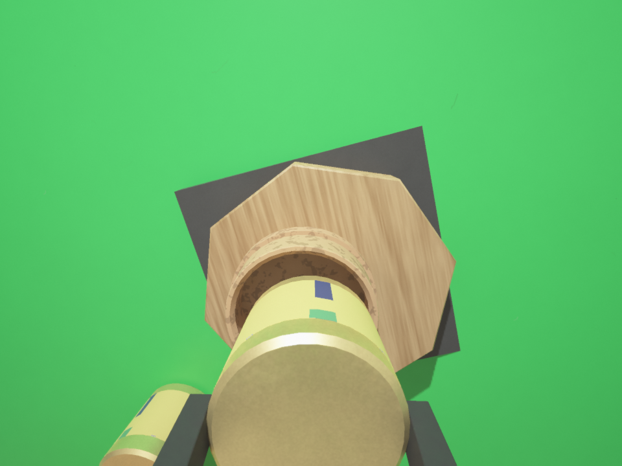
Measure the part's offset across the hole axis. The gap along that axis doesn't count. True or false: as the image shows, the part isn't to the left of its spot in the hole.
True
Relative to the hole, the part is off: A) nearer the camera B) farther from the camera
B
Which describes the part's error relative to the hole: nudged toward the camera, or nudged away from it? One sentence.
It's nudged away from the camera.
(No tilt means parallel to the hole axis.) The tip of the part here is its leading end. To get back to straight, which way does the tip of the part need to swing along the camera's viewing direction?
Toward the camera
